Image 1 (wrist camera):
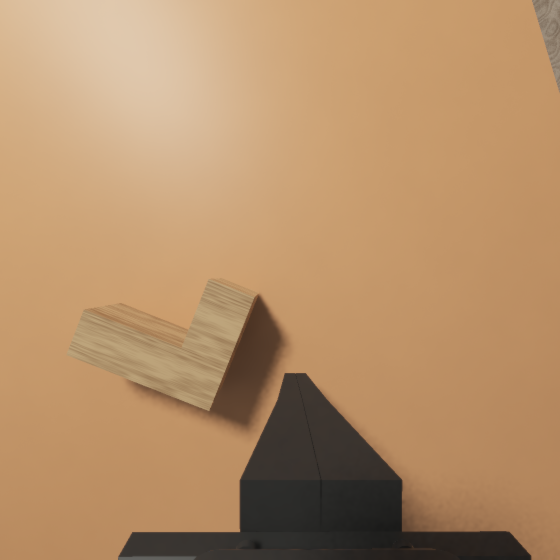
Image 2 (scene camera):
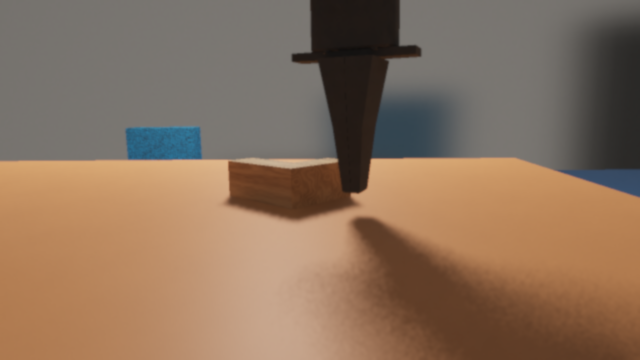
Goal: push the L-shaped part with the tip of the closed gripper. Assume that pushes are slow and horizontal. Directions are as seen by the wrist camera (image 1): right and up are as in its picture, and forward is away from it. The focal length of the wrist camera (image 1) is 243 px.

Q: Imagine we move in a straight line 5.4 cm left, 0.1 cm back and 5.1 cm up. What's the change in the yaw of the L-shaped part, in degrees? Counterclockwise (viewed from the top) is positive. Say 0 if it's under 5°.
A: 33
